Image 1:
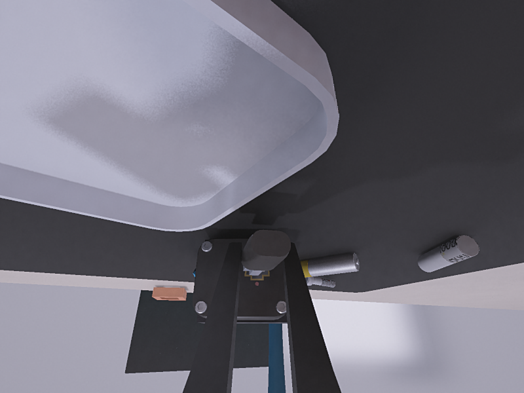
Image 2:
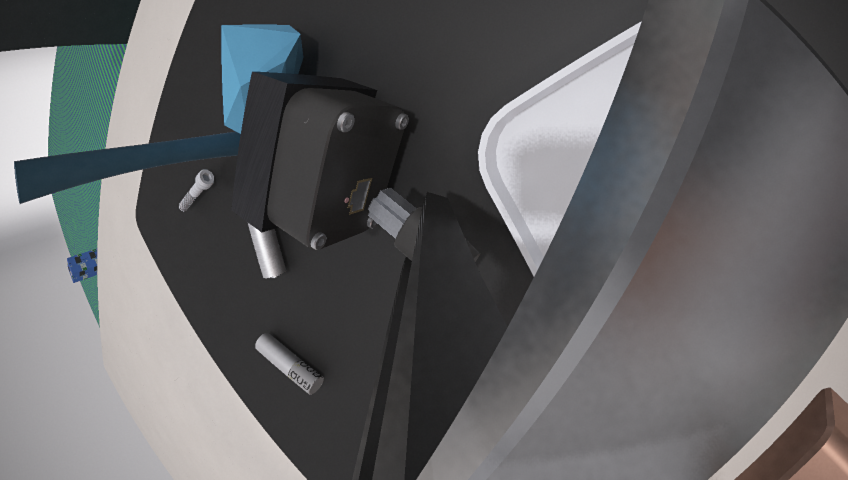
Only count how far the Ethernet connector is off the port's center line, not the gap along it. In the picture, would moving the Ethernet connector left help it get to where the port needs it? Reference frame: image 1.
No
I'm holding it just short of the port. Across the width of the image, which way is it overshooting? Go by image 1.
To the left.
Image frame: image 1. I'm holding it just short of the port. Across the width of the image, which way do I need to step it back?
To the right.
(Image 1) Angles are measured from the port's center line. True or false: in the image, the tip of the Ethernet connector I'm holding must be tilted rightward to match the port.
True
